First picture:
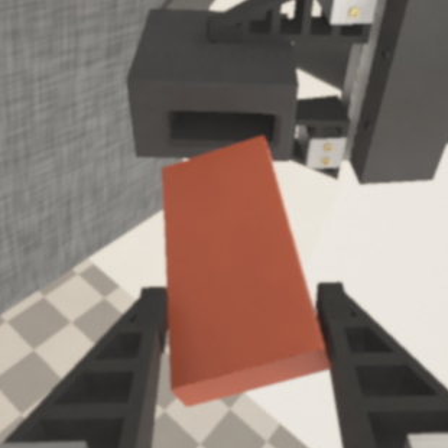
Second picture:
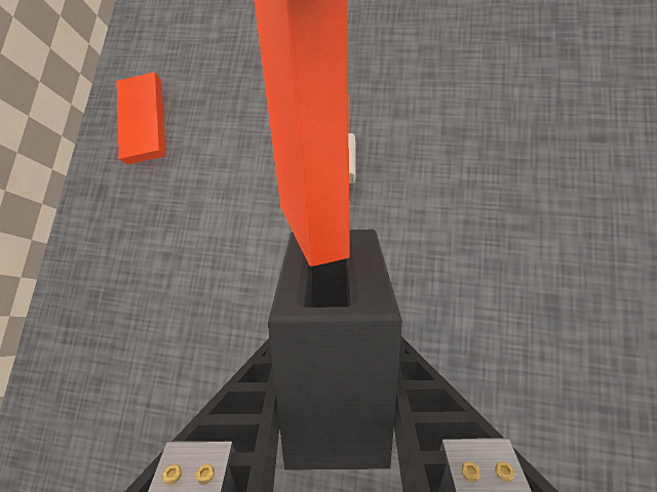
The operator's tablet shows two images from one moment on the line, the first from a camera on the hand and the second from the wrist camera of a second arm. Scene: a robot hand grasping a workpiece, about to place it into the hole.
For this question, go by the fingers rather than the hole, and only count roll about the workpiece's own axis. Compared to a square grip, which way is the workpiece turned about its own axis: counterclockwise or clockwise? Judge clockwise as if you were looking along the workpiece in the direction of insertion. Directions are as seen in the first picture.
Counterclockwise
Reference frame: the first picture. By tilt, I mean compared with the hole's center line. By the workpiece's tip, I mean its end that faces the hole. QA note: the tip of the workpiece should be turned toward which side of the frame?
Right
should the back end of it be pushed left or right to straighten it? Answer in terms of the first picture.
left
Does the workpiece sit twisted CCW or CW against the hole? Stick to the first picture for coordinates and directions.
It sits twisted 19° CCW.
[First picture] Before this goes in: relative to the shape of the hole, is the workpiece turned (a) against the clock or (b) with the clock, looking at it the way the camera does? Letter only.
a
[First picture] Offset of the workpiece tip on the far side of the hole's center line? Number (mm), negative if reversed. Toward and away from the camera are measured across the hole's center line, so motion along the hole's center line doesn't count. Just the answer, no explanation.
4.9
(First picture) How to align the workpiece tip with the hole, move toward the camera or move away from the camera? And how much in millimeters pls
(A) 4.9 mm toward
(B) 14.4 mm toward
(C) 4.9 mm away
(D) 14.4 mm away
A
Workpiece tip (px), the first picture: [216, 163]
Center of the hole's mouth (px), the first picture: [221, 129]
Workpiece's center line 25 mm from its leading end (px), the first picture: [225, 214]
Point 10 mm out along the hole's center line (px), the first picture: [220, 146]
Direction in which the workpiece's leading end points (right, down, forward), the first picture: [-0.13, -0.67, 0.73]
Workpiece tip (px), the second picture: [311, 228]
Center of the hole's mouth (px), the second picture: [327, 268]
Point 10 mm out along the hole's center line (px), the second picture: [327, 240]
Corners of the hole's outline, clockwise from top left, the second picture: [310, 243], [345, 242], [351, 302], [303, 303]
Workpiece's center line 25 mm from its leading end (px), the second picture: [304, 149]
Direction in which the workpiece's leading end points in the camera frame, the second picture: [0.04, 0.83, 0.55]
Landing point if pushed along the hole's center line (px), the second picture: [312, 266]
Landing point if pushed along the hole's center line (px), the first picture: [218, 140]
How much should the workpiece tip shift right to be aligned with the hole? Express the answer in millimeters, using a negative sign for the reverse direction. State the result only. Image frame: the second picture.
4.8
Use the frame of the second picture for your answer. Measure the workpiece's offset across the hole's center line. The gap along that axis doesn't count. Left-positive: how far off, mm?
4.8 mm
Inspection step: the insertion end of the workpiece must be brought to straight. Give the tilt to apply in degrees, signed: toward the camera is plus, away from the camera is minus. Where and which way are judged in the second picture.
8°
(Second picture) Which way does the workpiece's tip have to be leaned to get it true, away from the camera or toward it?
Toward
